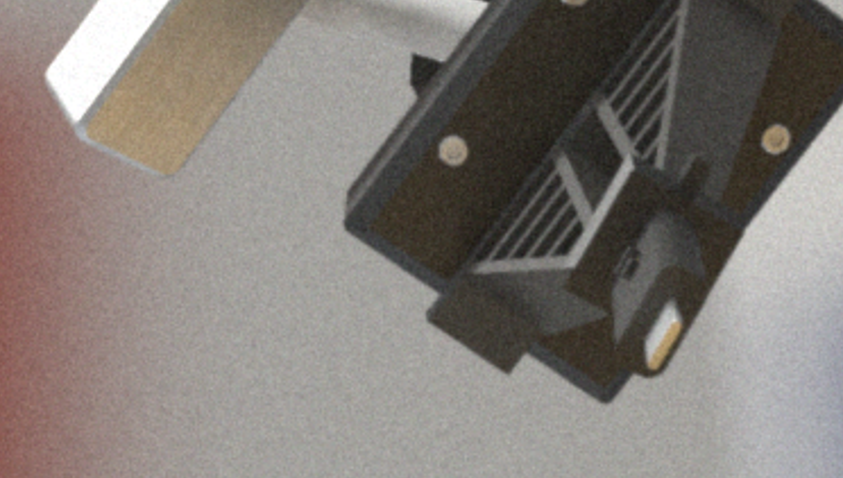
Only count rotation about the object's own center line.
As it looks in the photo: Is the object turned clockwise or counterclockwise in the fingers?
counterclockwise

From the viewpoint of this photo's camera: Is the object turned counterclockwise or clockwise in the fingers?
counterclockwise

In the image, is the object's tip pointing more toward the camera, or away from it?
toward

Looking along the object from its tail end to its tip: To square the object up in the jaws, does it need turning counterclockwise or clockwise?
counterclockwise
